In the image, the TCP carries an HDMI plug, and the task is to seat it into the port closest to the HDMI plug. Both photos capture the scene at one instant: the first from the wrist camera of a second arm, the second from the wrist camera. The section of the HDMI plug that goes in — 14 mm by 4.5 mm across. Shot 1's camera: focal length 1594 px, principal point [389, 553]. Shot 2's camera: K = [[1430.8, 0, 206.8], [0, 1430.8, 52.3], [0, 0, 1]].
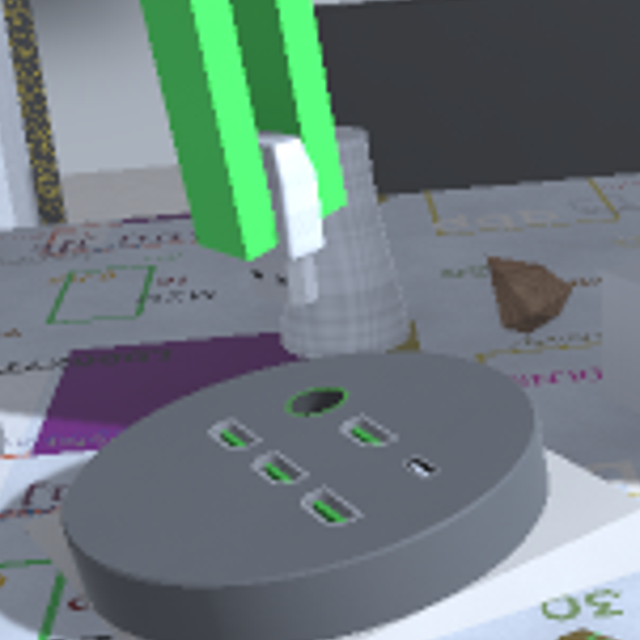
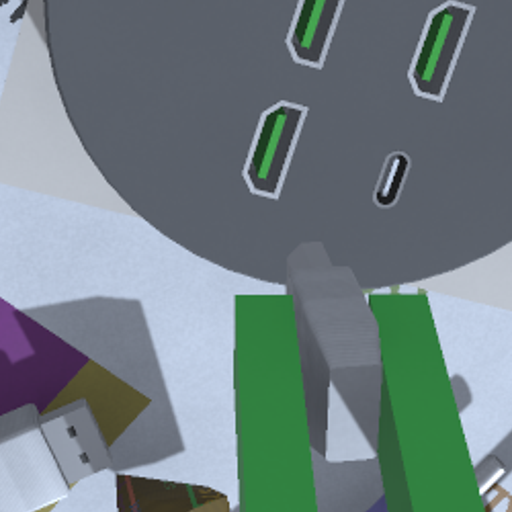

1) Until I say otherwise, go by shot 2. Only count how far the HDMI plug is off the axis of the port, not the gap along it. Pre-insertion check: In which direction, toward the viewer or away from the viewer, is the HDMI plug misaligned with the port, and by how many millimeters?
Away from the viewer, 2.7 mm
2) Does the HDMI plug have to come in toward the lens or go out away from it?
in
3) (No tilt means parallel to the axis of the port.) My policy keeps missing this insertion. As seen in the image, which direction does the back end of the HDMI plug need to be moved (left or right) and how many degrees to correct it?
Left, 2.9 degrees
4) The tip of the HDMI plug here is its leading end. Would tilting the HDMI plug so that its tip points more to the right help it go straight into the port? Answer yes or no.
yes
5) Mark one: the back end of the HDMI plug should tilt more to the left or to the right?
left
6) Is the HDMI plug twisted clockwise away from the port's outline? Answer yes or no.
No
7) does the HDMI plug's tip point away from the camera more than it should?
no
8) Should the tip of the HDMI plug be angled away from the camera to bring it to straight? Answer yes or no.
yes
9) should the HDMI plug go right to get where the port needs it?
yes
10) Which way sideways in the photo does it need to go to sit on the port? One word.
right
